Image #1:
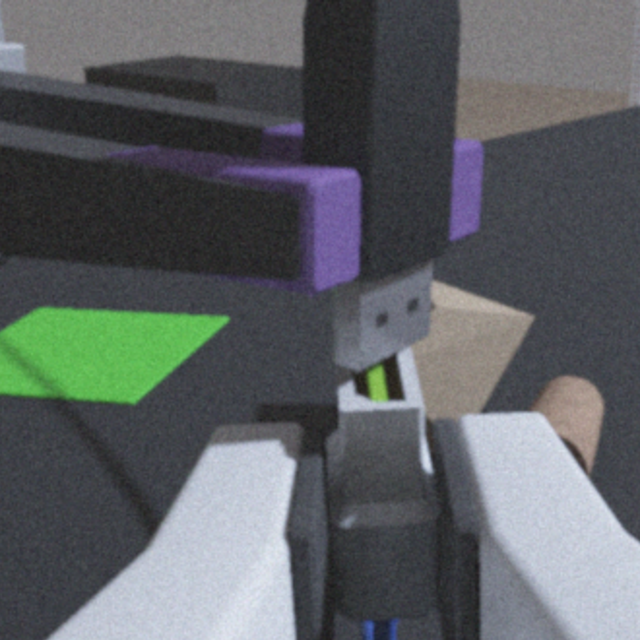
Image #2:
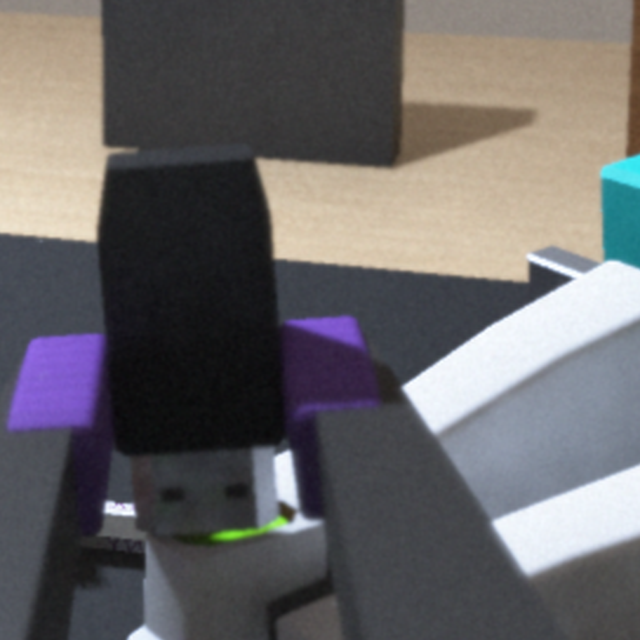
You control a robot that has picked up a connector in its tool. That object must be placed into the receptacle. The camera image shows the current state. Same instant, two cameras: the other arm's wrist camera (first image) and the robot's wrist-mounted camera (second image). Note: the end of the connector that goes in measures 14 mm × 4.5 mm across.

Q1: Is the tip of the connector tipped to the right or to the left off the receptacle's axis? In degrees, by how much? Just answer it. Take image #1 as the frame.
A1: left, 3°

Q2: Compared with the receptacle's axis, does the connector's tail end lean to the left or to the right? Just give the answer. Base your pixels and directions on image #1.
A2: right

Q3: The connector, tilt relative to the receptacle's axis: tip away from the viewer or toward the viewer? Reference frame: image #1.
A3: toward

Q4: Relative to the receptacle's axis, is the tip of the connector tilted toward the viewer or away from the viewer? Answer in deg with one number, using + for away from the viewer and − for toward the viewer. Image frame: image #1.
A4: -5

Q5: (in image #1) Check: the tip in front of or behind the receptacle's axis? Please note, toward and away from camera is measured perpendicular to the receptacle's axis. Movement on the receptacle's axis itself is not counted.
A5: behind

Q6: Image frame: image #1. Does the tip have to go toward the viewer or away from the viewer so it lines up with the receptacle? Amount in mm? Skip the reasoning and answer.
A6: toward, 3.5 mm

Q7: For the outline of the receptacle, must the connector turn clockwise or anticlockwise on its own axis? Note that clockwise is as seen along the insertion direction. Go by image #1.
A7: anticlockwise
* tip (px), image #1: (377, 349)
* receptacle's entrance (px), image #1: (376, 371)
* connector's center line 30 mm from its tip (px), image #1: (385, 31)
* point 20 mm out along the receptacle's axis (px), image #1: (369, 167)
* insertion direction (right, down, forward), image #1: [0.04, 0.88, 0.48]
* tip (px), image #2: (207, 524)
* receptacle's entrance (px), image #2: (238, 524)
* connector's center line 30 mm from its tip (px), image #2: (184, 226)
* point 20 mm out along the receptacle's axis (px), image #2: (245, 330)
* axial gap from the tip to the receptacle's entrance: 0.8 mm
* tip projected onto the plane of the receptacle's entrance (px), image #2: (207, 531)
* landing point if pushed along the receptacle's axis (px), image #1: (377, 357)

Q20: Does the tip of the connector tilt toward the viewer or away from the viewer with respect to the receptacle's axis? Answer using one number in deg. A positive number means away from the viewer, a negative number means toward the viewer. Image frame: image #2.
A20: 0

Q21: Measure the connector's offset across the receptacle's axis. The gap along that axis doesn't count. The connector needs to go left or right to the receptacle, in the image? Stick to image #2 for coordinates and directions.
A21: Right

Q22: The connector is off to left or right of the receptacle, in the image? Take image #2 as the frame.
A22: Left
